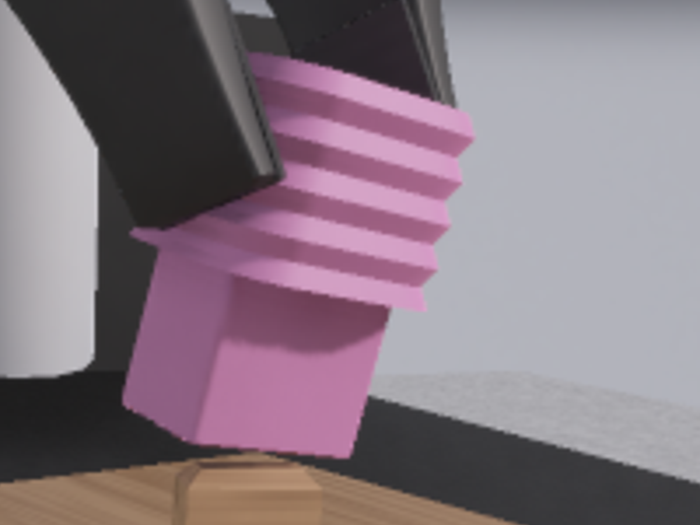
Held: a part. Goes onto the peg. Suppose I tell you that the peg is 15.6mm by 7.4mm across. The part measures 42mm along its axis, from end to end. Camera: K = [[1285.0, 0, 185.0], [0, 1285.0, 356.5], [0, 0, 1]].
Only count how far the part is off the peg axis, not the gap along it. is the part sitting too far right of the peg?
no
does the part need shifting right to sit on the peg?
yes
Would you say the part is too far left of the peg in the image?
Yes
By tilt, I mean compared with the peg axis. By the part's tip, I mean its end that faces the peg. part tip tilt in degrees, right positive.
-11
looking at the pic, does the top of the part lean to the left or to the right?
right
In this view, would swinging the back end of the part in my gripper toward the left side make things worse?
No
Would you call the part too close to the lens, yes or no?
No
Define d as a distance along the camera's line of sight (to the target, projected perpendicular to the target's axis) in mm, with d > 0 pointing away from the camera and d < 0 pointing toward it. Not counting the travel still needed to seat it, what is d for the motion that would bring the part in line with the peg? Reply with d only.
-4.9
